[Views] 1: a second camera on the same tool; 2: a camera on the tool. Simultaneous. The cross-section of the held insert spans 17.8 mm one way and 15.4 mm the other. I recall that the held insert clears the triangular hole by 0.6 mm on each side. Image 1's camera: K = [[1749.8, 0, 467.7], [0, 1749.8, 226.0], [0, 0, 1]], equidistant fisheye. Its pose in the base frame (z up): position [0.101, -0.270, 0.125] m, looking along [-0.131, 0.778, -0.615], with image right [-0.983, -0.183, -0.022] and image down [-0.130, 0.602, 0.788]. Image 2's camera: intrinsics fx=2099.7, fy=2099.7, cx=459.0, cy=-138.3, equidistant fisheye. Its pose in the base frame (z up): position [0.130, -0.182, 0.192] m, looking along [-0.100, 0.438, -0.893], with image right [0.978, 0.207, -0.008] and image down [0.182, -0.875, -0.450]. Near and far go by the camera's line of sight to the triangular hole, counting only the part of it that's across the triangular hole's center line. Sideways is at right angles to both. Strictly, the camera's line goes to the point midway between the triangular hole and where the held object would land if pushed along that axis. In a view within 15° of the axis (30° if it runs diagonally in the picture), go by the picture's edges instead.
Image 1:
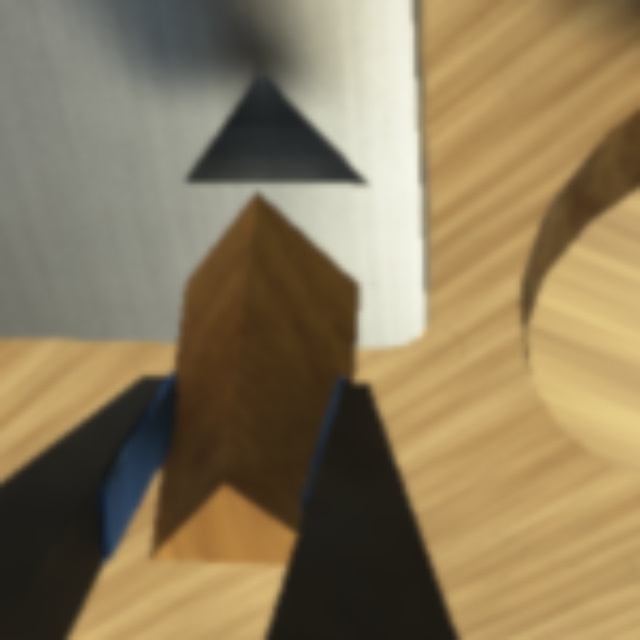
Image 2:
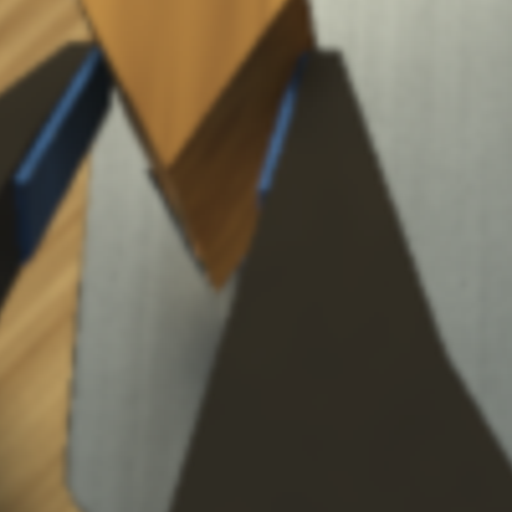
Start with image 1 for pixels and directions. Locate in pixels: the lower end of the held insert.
(267,254)

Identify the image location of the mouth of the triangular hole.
(271,147)

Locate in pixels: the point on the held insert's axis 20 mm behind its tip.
(249,431)

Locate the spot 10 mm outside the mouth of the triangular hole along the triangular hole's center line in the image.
(262,224)

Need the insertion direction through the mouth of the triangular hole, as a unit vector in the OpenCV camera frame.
[0.02, -0.79, 0.61]

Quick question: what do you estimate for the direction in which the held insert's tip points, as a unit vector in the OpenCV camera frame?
[0.02, -0.81, 0.59]

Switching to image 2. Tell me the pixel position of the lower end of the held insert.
(224,179)

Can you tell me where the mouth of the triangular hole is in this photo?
(249,231)

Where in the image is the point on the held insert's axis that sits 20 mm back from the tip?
(196,90)

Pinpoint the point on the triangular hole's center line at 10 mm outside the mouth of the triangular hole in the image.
(237,198)

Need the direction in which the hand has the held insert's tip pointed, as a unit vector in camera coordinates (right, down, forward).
[0.01, 0.47, 0.88]

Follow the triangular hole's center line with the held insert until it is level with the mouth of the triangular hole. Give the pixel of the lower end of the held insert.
(241,224)

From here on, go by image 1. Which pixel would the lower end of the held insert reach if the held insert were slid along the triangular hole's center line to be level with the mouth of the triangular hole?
(279,152)

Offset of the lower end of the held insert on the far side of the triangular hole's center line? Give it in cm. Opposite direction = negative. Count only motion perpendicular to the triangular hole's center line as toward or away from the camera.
0.06

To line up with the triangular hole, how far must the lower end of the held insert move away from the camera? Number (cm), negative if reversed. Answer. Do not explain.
-0.06

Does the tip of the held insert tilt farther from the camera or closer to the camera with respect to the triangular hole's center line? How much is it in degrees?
1.6° closer

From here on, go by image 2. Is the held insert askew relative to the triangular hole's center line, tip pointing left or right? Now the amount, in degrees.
0.6° left
